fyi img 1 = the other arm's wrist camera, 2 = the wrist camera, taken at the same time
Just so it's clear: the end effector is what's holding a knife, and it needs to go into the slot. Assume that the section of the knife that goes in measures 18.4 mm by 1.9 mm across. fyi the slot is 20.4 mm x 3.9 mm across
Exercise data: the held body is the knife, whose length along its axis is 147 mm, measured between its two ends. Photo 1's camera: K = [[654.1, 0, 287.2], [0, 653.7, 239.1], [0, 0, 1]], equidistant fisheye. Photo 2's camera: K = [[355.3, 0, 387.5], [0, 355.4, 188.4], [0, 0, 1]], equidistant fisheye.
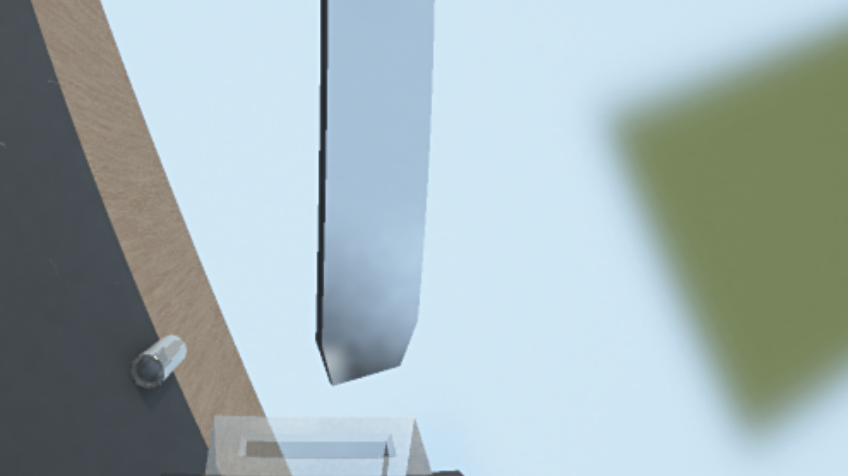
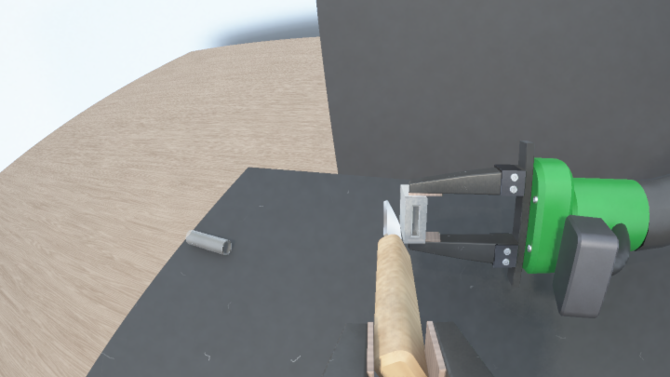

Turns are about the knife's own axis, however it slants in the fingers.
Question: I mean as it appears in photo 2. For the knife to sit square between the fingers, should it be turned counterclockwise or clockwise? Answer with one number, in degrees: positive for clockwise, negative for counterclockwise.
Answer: 28
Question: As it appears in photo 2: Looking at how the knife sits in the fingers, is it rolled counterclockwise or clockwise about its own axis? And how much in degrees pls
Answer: 28° counterclockwise
